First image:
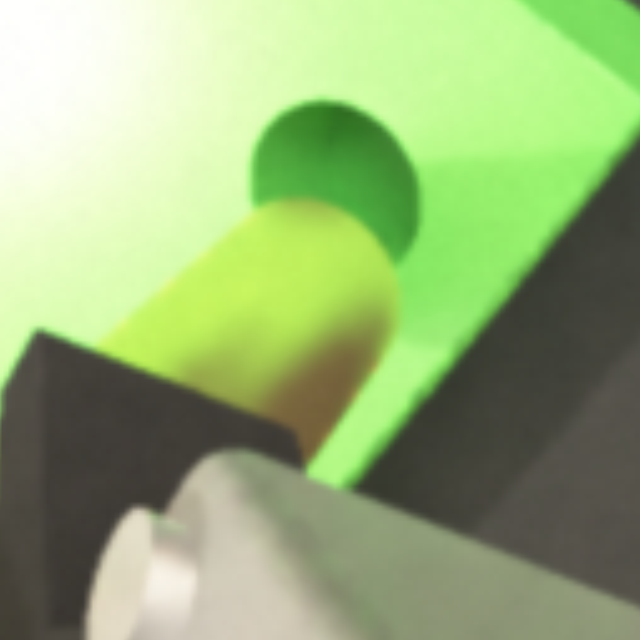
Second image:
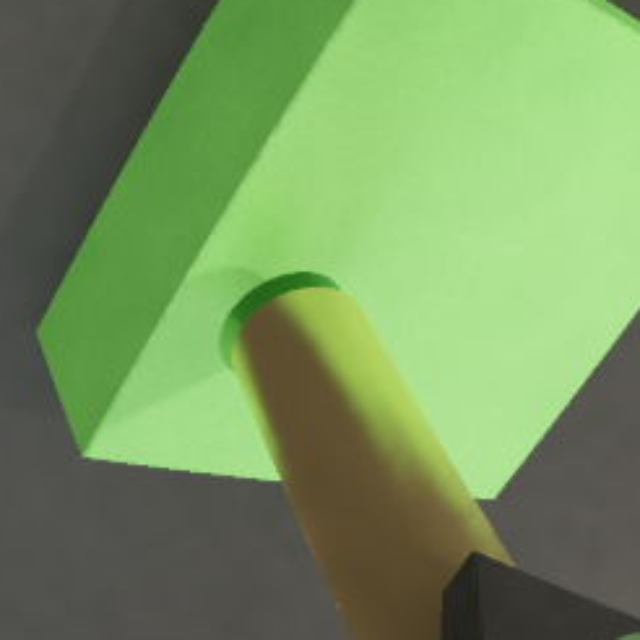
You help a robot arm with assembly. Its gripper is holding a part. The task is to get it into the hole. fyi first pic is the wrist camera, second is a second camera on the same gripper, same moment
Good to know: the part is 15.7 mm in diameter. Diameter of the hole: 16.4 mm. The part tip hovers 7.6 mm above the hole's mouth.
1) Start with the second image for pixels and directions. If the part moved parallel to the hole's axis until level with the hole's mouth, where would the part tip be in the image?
(270, 293)
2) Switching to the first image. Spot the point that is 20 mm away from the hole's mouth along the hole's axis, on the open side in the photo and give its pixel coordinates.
(235, 251)
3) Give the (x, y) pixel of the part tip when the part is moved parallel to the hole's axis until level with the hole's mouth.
(346, 262)
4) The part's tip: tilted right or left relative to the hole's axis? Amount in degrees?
5.2° left
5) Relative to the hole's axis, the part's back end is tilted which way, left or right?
right
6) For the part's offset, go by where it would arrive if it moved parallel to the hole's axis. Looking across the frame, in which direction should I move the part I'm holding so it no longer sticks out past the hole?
To the left.
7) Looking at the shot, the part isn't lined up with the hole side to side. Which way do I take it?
Left
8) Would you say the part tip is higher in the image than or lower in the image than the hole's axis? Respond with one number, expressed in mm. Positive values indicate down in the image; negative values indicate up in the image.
6.0
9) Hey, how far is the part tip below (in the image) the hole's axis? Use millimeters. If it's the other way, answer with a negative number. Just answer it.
6.0
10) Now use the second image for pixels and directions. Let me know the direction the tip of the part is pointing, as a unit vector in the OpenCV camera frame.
[-0.43, -0.51, 0.74]
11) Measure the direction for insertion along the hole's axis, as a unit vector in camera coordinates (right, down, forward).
[-0.51, -0.51, 0.69]
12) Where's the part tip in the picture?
(296, 336)
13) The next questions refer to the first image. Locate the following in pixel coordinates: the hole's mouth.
(332, 191)
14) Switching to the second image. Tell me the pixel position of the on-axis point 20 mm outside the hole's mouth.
(358, 445)
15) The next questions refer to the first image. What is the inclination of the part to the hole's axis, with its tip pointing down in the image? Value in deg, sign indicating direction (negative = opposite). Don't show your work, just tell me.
-1.5
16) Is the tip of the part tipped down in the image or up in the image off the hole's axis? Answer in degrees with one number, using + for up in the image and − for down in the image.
1.5
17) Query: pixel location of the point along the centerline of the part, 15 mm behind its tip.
(253, 352)
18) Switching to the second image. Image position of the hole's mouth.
(283, 327)
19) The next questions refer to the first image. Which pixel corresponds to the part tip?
(313, 287)
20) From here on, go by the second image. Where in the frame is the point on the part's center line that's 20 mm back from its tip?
(362, 467)
